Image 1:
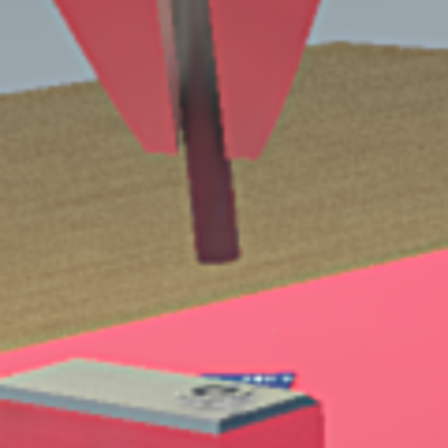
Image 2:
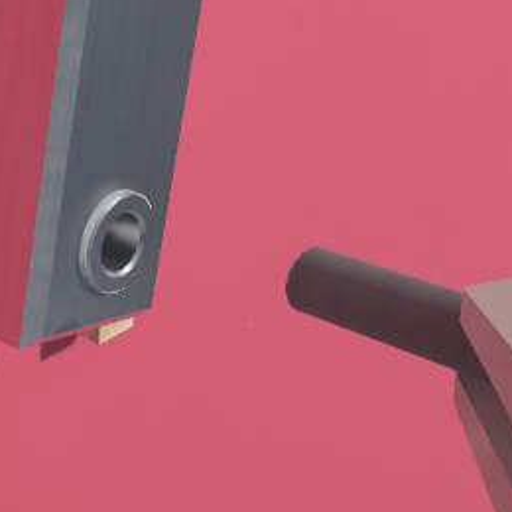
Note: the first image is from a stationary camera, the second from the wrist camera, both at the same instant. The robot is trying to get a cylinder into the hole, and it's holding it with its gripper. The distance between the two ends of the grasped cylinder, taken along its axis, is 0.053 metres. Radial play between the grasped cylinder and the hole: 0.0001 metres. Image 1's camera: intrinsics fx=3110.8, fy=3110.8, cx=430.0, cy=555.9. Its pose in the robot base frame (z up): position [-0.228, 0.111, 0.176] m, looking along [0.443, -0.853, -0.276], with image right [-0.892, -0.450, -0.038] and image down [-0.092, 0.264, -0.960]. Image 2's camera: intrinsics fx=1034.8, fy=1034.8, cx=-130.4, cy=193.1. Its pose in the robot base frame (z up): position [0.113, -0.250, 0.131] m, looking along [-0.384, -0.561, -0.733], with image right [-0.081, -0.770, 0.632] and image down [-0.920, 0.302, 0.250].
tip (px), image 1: (218, 260)
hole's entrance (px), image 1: (215, 389)
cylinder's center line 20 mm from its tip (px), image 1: (207, 149)
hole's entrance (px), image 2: (123, 244)
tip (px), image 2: (302, 276)
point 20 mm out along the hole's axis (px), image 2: (261, 292)
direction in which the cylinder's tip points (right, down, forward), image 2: [-0.58, -0.25, 0.77]
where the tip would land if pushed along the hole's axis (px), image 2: (147, 225)
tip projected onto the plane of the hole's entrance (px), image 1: (225, 383)
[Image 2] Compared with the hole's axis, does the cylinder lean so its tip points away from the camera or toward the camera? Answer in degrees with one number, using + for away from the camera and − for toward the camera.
3.4
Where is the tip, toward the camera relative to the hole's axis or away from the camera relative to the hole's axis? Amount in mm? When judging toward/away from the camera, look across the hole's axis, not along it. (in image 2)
away, 3.9 mm
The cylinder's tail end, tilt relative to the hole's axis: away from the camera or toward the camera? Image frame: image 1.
toward
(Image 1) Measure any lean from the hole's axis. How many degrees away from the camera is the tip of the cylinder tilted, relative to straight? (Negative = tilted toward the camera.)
2.5°
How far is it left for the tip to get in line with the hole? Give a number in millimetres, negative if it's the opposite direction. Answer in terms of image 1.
1.8
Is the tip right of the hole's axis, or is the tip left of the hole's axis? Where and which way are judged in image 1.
right
